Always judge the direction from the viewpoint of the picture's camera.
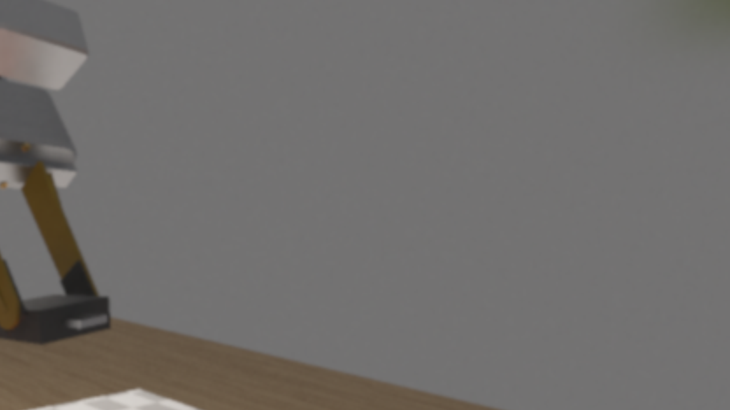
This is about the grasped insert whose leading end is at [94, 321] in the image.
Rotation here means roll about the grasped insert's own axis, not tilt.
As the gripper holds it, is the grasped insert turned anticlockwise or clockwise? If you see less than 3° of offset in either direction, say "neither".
Anticlockwise

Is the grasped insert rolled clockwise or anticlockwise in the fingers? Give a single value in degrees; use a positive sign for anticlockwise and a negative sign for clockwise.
7
